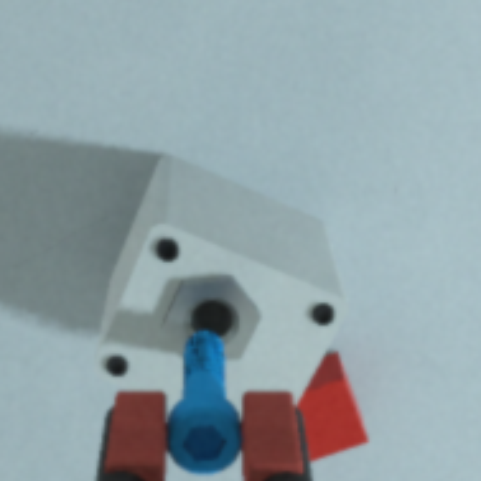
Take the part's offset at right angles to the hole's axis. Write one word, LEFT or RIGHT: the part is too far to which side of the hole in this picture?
LEFT

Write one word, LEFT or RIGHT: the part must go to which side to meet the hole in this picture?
RIGHT

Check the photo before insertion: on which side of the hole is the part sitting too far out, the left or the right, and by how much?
The left, 1.9 mm

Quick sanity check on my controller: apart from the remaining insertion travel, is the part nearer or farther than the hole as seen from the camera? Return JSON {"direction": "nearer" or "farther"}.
{"direction": "farther"}

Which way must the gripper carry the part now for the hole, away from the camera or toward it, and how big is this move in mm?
Toward the camera, 5.9 mm.

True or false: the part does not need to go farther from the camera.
True

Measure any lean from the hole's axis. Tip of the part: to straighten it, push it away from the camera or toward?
Toward

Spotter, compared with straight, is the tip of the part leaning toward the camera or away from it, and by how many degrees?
Away from the camera, 5°

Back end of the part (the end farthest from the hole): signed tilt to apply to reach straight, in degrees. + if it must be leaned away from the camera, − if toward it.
5°
